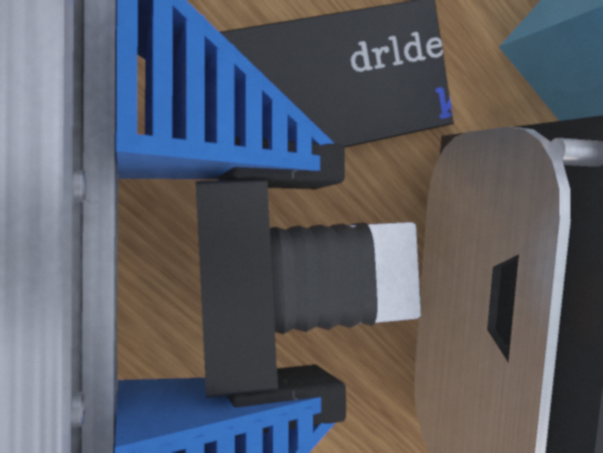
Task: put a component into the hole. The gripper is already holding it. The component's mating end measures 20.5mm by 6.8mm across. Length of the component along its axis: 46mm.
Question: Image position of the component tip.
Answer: (411, 269)
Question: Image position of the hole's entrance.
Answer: (501, 303)
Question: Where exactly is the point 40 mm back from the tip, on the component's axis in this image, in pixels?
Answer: (229, 282)
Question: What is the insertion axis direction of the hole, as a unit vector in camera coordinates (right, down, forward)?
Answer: [0.98, 0.02, 0.21]
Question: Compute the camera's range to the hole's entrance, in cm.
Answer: 11.5 cm
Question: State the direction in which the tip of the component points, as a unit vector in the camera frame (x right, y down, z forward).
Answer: [0.98, -0.05, 0.20]
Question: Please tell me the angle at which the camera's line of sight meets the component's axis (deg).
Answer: 66.0°
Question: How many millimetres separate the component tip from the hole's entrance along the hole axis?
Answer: 18.2 mm
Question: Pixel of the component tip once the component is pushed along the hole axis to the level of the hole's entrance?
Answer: (485, 269)
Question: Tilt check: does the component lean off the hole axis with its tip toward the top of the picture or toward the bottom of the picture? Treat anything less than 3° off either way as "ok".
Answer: up
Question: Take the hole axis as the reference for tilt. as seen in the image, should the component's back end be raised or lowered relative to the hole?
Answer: it should be raised.
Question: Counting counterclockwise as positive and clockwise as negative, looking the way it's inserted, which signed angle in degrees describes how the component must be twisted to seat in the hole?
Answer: -8.2°
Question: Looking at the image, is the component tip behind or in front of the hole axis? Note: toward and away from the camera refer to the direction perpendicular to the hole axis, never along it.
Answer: behind
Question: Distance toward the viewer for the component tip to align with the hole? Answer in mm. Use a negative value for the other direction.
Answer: 5.2
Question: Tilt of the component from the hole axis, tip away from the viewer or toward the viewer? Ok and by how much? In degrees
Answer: toward, 1.2°
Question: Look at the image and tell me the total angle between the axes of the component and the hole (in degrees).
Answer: 4.0°
